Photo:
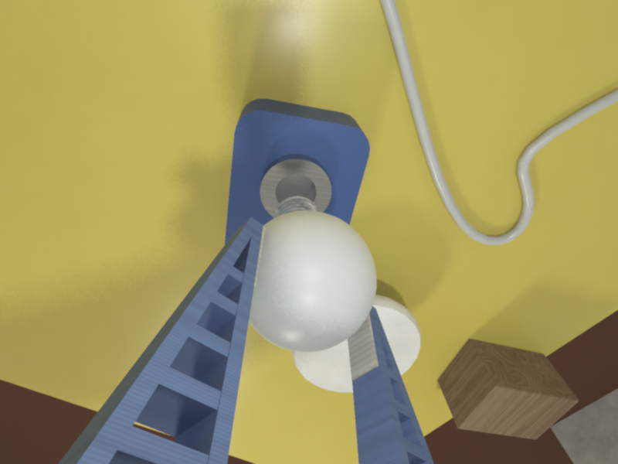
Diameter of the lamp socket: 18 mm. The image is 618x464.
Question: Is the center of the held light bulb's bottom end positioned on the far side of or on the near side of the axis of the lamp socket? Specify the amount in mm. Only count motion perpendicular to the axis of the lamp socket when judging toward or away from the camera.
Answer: 5 mm to the near side
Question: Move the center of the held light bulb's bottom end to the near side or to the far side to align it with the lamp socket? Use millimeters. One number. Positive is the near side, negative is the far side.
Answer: -5
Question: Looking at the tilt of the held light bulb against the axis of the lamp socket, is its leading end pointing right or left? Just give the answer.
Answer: left
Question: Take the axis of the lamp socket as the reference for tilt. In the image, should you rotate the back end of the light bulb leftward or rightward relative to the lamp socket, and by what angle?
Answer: Leftward, 2°
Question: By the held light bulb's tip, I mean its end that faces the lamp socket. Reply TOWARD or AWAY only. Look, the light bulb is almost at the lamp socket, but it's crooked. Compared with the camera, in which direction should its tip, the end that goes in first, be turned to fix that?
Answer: TOWARD
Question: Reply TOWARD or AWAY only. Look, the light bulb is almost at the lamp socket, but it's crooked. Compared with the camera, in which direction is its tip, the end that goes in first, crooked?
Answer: AWAY
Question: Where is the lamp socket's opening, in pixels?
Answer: (296, 193)
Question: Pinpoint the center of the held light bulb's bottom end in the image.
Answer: (296, 216)
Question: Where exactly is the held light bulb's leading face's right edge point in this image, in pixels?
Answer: (317, 214)
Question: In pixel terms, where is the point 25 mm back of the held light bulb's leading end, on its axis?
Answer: (302, 252)
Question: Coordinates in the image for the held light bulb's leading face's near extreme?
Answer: (294, 196)
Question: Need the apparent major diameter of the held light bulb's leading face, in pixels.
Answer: 42
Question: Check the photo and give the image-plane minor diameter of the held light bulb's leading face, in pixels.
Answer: 38
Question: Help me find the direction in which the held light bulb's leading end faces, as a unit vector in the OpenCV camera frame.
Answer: [-0.10, -0.49, 0.87]
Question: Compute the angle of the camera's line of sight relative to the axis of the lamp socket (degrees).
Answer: 25
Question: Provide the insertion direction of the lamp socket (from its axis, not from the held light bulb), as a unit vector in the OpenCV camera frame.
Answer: [-0.07, -0.52, 0.85]
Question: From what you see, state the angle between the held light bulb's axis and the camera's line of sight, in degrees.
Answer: 27
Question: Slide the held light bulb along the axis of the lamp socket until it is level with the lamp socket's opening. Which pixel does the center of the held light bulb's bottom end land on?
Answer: (293, 183)
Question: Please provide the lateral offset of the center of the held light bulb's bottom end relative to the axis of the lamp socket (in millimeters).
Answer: 5
